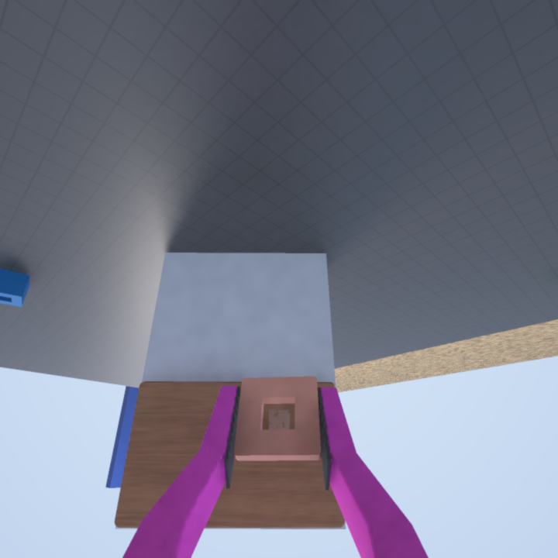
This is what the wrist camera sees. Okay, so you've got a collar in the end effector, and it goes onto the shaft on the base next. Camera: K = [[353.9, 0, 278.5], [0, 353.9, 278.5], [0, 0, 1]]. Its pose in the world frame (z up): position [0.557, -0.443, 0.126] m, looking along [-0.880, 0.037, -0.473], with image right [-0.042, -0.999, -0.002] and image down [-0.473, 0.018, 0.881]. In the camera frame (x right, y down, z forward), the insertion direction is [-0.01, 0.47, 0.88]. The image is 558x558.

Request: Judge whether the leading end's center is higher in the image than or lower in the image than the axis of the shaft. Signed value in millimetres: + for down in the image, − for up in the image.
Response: +1.1
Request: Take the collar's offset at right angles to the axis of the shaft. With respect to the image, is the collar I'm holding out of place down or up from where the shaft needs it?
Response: down
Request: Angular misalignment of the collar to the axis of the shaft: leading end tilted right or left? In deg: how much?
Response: right, 6 degrees
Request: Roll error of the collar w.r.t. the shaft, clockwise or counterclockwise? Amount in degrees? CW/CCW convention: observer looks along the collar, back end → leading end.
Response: clockwise, 1 degree
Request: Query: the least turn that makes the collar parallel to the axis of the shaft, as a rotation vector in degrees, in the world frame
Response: [-1, -19, -6]
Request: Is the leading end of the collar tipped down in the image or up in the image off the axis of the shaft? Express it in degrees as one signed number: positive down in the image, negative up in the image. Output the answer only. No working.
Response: +19
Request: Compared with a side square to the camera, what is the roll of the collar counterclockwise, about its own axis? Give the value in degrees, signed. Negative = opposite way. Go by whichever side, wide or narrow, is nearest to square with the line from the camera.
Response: -13
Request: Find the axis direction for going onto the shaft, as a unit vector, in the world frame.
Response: [-1.00, 0.05, 0.00]
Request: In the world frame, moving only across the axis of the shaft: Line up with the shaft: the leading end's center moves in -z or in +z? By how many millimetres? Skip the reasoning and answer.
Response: -z, 1.1 mm
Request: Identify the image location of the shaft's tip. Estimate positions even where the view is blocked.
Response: [279, 420]
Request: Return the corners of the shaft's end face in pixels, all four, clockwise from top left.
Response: [269, 409], [289, 409], [289, 432], [268, 432]
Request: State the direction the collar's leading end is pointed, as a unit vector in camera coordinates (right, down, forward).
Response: [0.10, 0.73, 0.67]
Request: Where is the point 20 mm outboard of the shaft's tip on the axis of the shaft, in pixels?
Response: [279, 414]
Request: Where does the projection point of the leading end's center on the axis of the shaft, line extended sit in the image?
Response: [279, 415]
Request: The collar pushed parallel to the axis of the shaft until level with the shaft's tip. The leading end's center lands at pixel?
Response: [278, 423]
